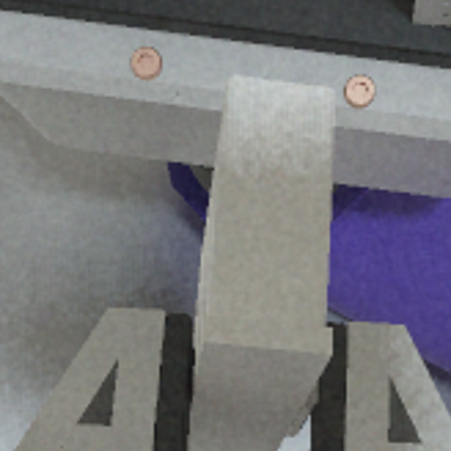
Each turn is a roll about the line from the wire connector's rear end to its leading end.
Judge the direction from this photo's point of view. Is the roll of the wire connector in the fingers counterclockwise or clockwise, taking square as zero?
Clockwise
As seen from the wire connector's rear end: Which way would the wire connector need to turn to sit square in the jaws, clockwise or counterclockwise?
Counterclockwise
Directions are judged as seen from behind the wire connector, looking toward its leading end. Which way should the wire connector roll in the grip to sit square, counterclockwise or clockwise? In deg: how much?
Counterclockwise, 6 degrees
